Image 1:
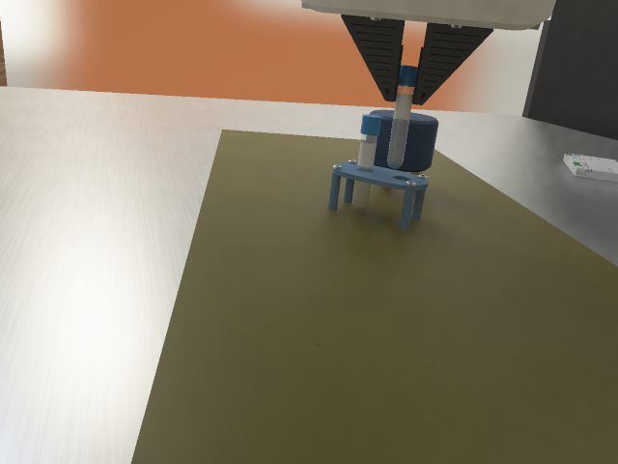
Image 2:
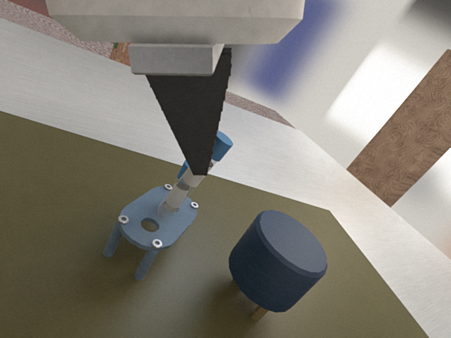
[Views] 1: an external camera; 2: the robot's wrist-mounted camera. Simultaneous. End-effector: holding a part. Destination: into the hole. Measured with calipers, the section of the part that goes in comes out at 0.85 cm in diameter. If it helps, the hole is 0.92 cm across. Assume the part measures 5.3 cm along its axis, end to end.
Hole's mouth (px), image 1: (402, 178)
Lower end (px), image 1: (394, 168)
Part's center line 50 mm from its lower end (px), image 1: (408, 72)
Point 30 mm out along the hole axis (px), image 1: (411, 121)
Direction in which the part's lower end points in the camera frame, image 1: [-0.12, 0.97, 0.20]
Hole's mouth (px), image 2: (150, 224)
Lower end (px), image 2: (161, 215)
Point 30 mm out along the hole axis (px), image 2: (173, 178)
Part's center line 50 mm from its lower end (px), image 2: (220, 142)
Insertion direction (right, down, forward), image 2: [-0.47, 0.78, 0.42]
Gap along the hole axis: 3.8 mm
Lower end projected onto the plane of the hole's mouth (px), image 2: (159, 220)
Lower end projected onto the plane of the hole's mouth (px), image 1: (392, 175)
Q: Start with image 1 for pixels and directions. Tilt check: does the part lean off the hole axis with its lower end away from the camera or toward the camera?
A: Toward
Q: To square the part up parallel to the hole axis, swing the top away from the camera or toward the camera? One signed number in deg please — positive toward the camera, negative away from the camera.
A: 9
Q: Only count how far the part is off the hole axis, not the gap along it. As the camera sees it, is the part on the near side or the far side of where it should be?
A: the far side
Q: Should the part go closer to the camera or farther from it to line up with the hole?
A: Closer
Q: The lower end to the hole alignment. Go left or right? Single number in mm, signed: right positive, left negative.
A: 5.1
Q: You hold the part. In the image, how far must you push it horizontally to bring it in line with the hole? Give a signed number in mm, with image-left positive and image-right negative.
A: -5.1 mm
